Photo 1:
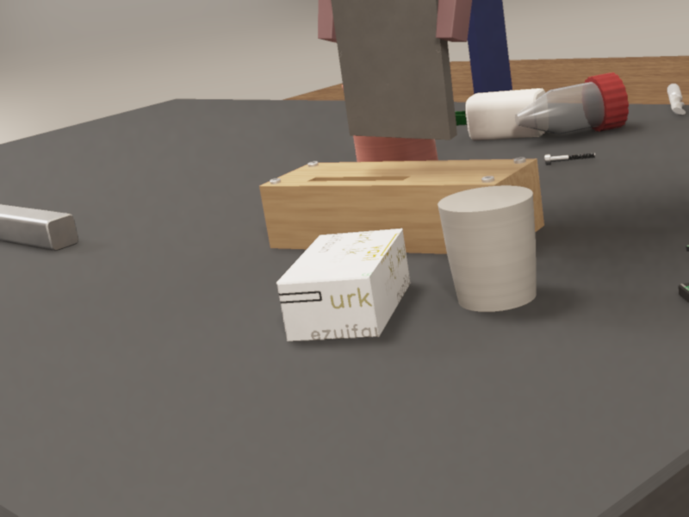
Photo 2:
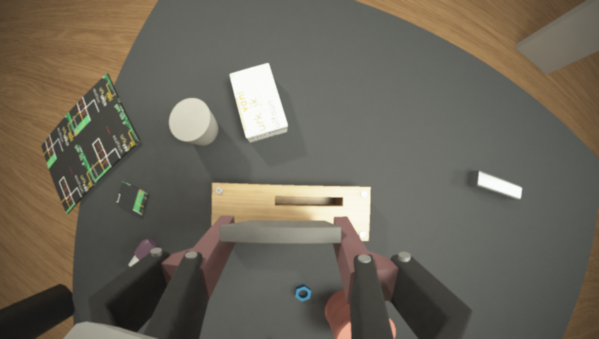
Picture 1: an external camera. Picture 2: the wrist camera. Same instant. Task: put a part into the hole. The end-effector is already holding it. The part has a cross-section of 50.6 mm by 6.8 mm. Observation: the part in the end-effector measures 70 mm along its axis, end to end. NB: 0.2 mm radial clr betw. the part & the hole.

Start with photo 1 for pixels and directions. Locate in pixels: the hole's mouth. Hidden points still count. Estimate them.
(357, 178)

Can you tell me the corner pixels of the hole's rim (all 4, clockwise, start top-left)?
(306, 181), (315, 177), (411, 176), (402, 180)

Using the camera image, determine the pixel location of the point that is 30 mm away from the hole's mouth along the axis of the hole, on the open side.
(347, 112)

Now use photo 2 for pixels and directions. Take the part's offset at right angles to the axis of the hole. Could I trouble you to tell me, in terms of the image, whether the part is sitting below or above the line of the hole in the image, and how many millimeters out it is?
Below, 15.5 mm

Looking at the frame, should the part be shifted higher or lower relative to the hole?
Higher

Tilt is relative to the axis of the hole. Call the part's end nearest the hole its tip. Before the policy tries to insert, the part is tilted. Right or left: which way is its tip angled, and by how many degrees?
Right, 4 degrees

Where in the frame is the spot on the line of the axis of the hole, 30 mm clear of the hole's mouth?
(315, 203)

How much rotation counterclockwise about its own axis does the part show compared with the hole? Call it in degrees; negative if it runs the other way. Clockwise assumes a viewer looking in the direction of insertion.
+1

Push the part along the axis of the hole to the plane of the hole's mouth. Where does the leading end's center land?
(286, 222)

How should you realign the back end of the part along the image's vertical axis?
Tilt it down

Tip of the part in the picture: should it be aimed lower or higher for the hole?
higher

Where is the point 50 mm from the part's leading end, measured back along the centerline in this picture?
(282, 231)

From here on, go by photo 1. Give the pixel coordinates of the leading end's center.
(402, 135)

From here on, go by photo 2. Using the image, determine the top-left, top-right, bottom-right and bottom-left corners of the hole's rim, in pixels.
(275, 195), (343, 197), (343, 206), (274, 205)

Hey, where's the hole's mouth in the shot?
(309, 201)

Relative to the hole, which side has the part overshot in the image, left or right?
Left

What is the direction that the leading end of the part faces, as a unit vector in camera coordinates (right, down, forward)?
[0.00, 0.16, 0.99]

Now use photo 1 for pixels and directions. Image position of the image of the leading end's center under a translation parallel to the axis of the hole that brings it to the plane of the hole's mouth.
(407, 169)

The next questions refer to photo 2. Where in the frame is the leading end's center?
(287, 225)

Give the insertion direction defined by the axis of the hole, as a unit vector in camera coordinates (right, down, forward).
[-0.07, 0.07, 0.99]
